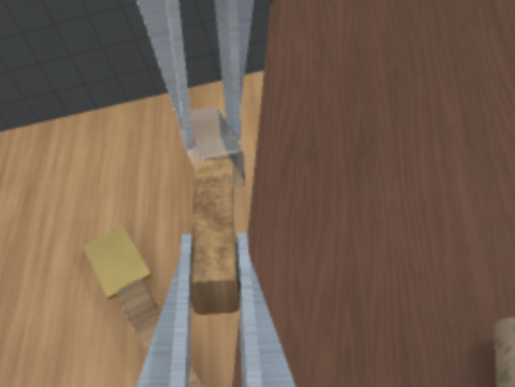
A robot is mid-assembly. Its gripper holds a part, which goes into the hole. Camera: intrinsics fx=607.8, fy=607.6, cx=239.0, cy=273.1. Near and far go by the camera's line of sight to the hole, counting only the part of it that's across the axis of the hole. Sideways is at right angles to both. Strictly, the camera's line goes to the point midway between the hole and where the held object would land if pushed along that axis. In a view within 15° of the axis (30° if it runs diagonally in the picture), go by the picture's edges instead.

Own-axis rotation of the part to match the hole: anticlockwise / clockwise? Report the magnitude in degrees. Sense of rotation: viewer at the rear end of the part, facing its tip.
Clockwise, 1°

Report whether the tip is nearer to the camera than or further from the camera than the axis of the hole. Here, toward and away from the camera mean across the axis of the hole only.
Nearer

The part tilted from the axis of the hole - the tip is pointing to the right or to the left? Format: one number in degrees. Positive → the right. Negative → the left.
14
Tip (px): (214, 176)
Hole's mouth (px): (223, 172)
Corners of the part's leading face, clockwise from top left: (193, 161), (231, 158), (233, 189), (197, 192)
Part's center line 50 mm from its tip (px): (215, 282)
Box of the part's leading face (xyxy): [193, 158, 233, 192]
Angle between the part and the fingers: 0°
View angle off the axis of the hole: 35°
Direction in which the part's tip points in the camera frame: [-0.04, -0.68, 0.73]
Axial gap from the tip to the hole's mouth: 0.013 m
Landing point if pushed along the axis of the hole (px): (204, 155)
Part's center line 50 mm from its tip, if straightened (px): (261, 275)
